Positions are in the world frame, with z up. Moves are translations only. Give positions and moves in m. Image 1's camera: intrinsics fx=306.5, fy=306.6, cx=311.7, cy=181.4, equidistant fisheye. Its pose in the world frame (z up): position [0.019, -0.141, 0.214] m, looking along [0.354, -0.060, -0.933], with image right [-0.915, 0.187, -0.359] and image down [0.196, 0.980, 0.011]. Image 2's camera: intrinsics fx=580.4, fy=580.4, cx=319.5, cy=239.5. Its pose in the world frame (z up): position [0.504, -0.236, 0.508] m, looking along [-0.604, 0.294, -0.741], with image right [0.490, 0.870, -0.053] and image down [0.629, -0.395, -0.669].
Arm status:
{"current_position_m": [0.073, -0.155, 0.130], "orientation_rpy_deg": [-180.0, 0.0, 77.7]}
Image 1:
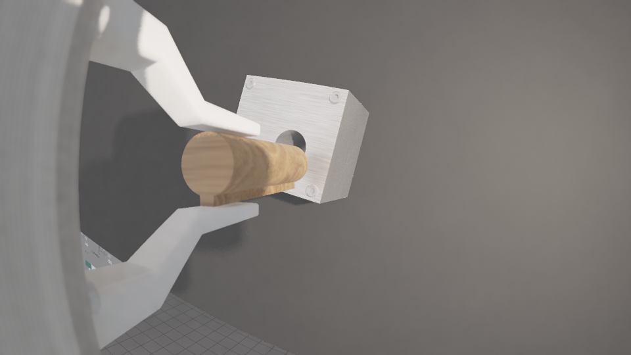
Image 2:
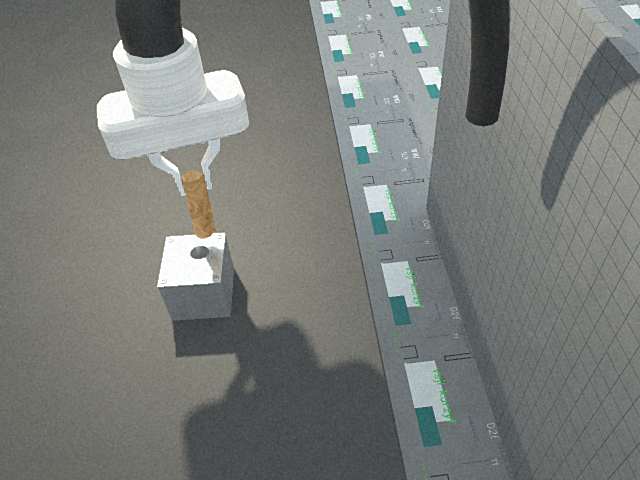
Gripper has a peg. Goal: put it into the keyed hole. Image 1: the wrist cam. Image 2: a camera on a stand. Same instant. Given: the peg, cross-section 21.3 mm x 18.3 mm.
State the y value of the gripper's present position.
-0.155
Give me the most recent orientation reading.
[-180.0, 0.0, 77.7]
